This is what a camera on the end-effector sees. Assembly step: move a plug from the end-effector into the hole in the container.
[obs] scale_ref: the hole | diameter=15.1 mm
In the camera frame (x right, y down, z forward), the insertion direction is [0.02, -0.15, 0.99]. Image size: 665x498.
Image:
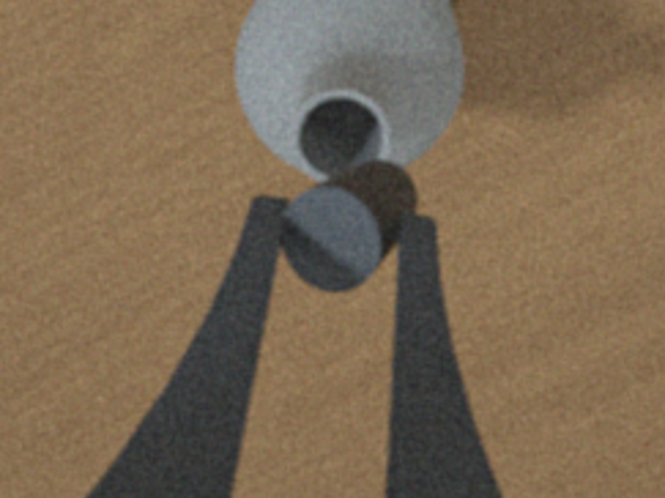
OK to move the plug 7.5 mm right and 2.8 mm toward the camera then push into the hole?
Not yet. That move goes the wrong way. Tilt the plug's back end 19 degrees right and 3 degrees away from the camera, pivoting on its tip. Shift the plug 7.5 mm left and 2.8 mm toward the camera. Then push it straight in.

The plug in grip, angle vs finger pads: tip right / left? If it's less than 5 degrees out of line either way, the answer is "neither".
Right

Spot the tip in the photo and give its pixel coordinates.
(381, 196)

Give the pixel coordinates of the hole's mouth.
(340, 138)

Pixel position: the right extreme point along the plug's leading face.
(417, 202)

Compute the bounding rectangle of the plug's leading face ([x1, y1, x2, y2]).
[346, 159, 418, 233]

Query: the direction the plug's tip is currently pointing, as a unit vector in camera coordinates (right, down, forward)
[0.35, -0.08, 0.93]

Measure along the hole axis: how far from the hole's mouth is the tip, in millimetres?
19.9 mm

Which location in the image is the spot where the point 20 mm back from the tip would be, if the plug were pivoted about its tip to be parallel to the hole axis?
(381, 246)

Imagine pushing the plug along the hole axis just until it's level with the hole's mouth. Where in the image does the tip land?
(382, 156)
